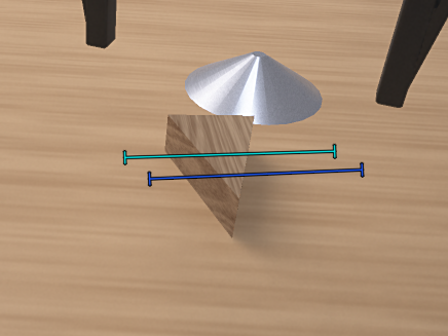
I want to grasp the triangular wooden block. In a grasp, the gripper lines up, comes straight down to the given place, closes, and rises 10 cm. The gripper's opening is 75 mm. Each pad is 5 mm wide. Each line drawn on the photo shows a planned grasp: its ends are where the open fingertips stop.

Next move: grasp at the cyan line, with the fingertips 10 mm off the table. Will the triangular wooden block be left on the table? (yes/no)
no
